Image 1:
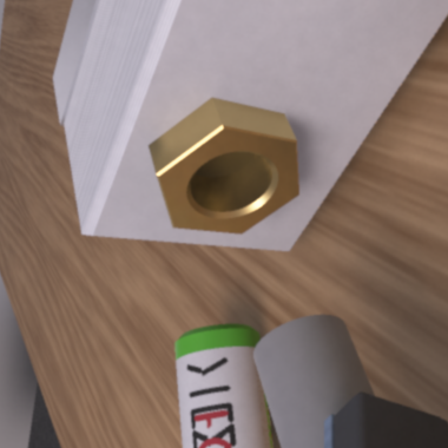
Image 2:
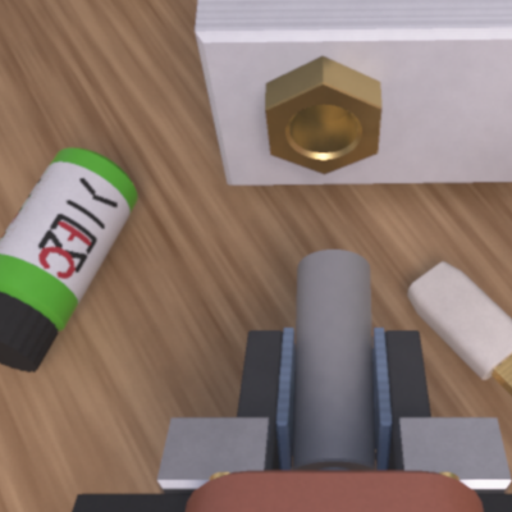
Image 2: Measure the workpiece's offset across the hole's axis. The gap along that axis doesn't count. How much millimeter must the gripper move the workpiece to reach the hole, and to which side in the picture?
2 mm to the left
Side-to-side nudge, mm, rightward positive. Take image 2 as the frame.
-2 mm
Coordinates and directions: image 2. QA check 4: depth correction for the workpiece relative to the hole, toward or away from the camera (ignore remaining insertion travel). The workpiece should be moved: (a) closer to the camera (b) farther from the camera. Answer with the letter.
a
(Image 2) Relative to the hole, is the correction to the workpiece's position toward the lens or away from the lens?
Toward the lens
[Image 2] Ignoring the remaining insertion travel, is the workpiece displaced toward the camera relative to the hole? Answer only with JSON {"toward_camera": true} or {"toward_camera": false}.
{"toward_camera": false}
